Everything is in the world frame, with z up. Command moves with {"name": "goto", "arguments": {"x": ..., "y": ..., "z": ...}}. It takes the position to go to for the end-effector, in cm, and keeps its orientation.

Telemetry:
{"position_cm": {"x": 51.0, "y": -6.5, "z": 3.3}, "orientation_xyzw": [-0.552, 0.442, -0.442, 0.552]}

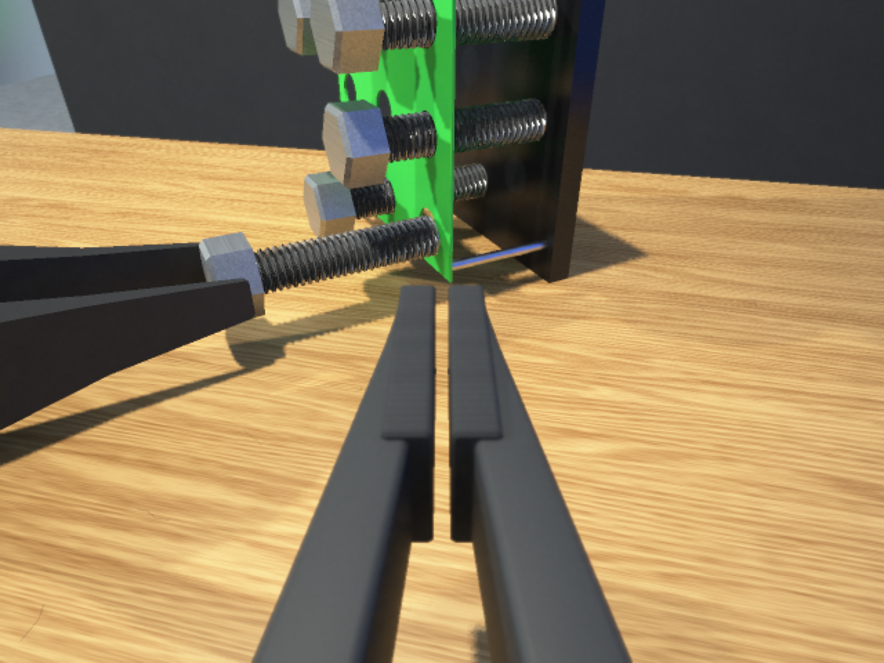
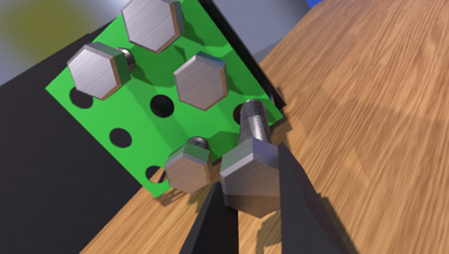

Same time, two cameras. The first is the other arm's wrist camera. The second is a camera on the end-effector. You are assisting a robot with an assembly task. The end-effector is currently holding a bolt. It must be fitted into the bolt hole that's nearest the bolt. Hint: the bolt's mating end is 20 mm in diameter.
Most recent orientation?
[-0.552, 0.442, -0.442, 0.552]
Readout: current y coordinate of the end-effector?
-6.5
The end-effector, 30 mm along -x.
{"name": "goto", "arguments": {"x": 48.0, "y": -6.5, "z": 3.3}}
